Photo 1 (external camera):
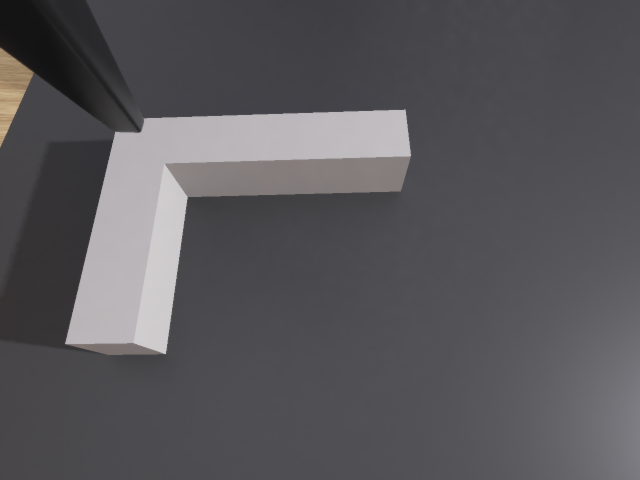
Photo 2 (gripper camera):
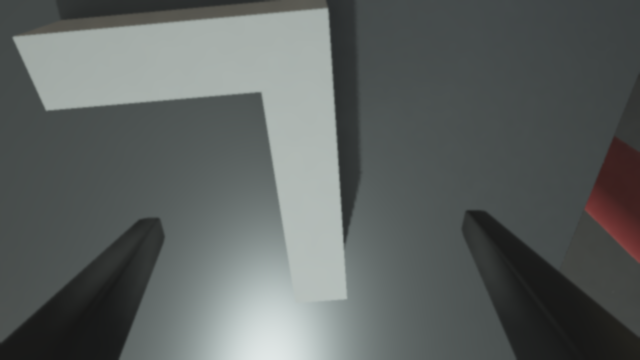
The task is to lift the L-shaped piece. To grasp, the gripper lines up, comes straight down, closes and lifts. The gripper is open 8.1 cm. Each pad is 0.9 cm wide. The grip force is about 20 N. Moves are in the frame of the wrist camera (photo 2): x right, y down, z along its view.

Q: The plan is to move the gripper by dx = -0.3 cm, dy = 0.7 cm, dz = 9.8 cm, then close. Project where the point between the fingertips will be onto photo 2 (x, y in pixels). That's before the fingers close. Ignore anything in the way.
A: (310, 217)

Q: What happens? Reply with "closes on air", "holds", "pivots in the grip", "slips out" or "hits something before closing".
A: holds

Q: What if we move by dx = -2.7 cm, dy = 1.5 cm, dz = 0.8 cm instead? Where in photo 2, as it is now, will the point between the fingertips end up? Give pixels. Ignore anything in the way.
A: (221, 273)

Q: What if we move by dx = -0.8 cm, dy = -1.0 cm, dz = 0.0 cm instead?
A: (286, 186)

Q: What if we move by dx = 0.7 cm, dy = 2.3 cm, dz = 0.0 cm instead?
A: (341, 309)

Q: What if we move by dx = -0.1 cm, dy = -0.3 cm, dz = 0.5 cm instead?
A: (311, 211)
